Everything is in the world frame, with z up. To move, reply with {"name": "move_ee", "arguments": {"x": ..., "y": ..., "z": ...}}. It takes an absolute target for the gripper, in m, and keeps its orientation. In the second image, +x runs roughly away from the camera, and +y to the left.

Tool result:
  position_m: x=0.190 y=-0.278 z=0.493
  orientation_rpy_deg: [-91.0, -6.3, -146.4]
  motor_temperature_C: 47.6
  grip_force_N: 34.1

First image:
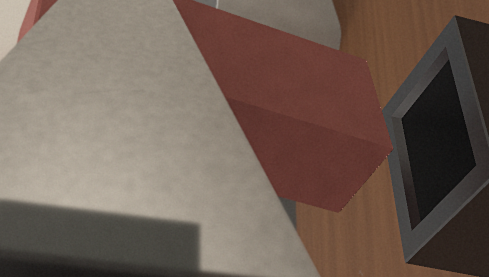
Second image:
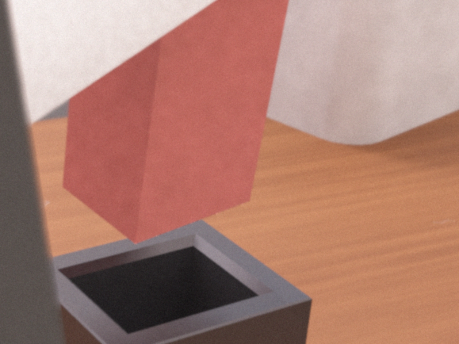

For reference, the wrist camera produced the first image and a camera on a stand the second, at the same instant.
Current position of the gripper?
x=0.190 y=-0.278 z=0.493
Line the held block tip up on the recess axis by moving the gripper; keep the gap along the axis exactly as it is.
{"name": "move_ee", "arguments": {"x": 0.186, "y": -0.280, "z": 0.493}}
